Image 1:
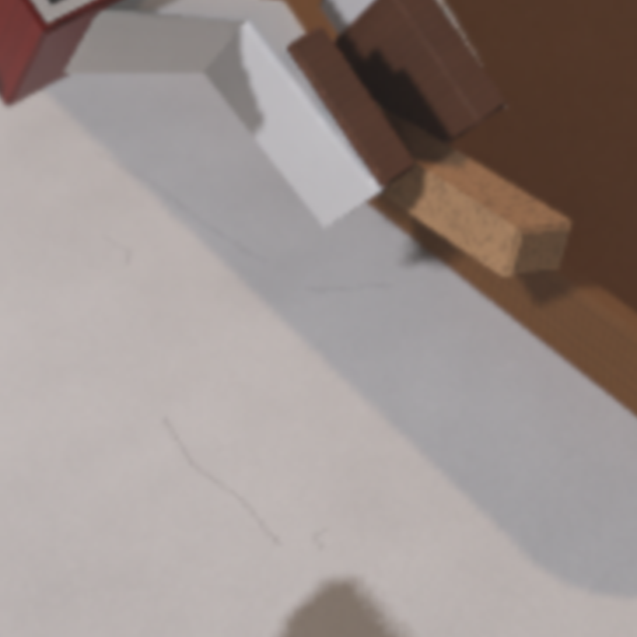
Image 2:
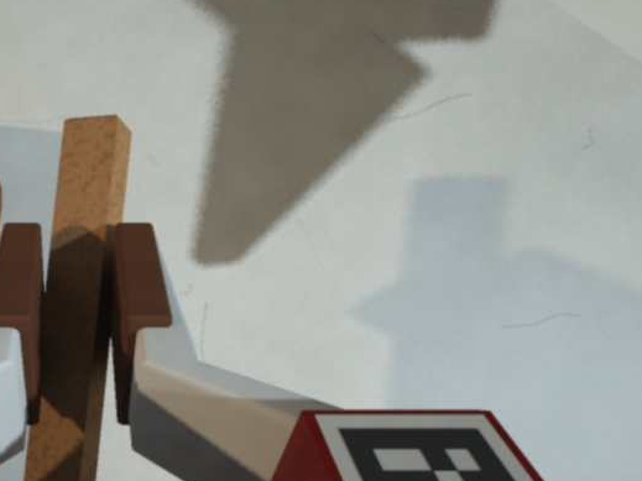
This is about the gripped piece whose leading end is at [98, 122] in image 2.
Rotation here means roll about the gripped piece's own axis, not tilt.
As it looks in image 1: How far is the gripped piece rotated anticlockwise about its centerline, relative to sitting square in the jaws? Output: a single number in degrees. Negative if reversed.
-25

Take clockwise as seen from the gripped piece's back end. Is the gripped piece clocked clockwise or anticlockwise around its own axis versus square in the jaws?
Anticlockwise

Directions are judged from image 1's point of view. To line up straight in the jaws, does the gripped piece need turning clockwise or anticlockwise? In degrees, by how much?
Anticlockwise, 25°

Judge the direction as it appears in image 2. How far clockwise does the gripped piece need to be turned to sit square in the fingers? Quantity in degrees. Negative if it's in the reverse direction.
25
